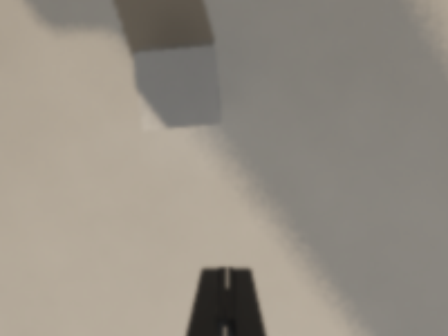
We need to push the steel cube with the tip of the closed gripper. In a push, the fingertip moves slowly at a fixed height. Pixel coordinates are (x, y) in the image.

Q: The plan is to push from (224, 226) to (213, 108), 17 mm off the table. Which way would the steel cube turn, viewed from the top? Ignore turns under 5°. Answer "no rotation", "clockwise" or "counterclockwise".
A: counterclockwise
